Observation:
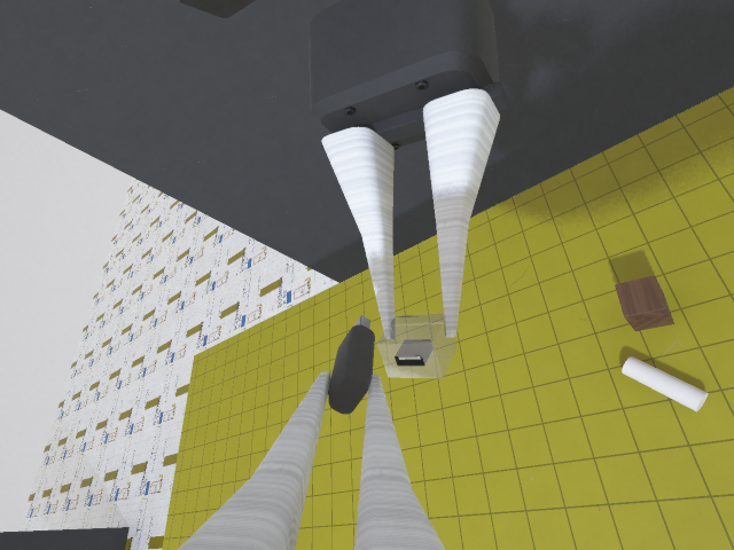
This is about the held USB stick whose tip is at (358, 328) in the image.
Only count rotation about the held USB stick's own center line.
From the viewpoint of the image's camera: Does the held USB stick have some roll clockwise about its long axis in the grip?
Yes
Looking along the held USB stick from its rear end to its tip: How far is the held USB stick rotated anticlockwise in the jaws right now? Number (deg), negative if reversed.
-30
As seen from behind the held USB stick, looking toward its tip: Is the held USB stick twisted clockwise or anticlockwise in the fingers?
Clockwise
